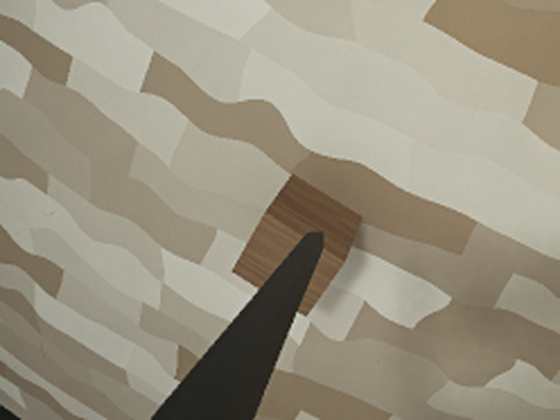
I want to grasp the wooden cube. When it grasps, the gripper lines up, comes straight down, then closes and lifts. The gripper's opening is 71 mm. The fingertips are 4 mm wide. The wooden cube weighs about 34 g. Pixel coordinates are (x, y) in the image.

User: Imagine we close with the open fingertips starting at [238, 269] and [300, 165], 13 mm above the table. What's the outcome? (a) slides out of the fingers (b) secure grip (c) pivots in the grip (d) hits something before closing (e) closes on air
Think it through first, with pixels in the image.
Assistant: Way in: clear.
The fingers overlap it by 25 mm from their tips.
Width at the pads: 37 mm
Once gripped, the pads press on it head-on.
Weight: about 34 g
Center of mass: [298, 244], 19 mm horizontally from the middle of where it's gripped
The pads can hold that.
Answer: b
